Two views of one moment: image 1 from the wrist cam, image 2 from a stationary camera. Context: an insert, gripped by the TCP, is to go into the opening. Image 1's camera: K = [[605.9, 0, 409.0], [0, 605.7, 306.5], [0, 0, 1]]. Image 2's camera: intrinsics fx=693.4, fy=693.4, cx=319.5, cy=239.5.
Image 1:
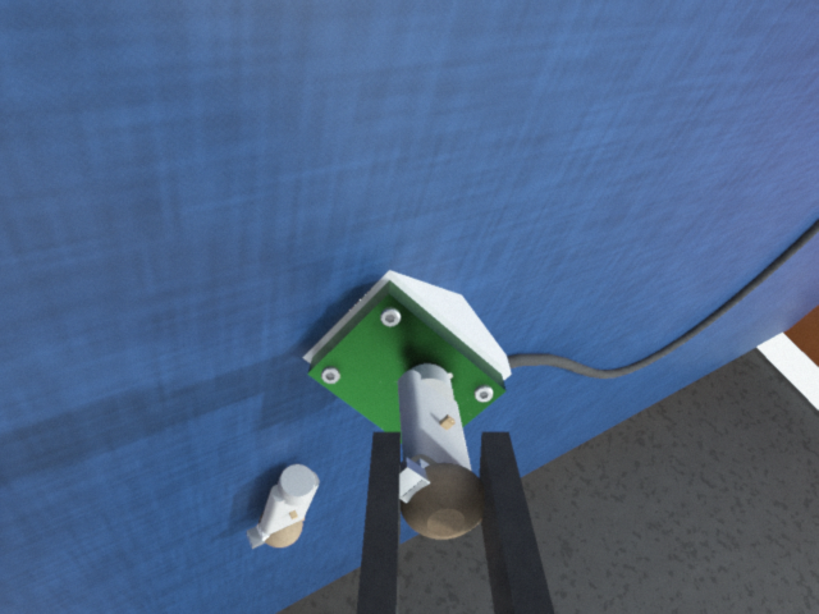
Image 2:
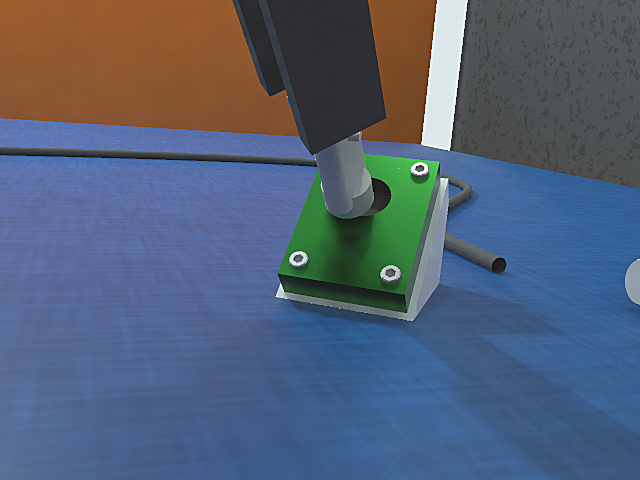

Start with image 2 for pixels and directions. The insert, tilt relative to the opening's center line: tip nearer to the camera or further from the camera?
Nearer
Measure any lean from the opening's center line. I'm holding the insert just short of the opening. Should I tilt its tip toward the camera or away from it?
Away from the camera.
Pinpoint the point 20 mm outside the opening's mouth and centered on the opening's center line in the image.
[359, 154]
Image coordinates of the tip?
[349, 201]
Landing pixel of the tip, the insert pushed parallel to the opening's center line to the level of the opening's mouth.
[350, 204]
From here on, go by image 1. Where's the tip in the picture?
[426, 383]
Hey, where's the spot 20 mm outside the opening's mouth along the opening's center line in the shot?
[427, 432]
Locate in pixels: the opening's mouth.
[426, 395]
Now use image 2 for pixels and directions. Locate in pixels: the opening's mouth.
[366, 196]
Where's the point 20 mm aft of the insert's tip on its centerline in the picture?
[340, 156]
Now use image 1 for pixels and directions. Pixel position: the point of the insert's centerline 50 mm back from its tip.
[442, 493]
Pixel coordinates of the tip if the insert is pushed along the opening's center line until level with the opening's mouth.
[426, 380]
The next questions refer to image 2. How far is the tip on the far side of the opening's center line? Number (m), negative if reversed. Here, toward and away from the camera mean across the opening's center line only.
-0.0022
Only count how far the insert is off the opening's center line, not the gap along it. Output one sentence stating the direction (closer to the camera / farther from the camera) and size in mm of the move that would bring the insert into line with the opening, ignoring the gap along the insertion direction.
Move it 2.2 mm farther from the camera.
